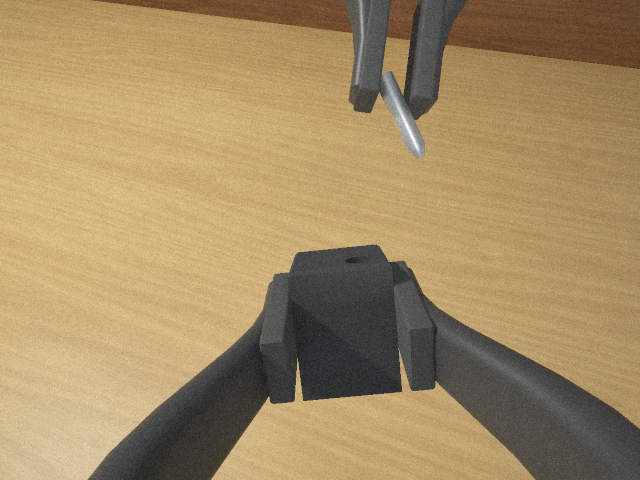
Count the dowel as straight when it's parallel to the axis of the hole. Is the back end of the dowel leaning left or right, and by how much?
Left, 20.1°

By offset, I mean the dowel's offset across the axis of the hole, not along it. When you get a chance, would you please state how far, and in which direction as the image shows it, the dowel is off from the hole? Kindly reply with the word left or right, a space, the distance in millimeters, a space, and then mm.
right 22.6 mm

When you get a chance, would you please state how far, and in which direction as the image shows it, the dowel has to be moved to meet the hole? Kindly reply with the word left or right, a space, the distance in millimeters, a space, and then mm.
left 22.6 mm

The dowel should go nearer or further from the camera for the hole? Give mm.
Nearer, 22.1 mm.
